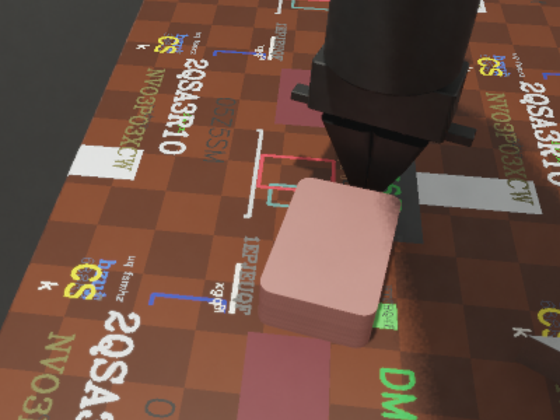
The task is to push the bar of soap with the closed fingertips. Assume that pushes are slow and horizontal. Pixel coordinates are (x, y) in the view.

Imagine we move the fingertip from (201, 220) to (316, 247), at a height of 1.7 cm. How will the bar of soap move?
It slides along with almost no turn.
